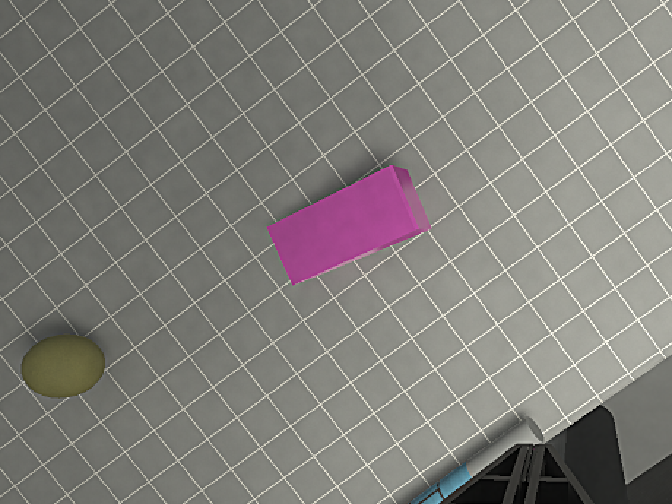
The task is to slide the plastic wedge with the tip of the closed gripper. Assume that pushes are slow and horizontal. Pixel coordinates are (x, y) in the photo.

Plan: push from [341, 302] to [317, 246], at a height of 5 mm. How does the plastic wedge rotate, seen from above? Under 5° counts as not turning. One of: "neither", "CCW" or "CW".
CW
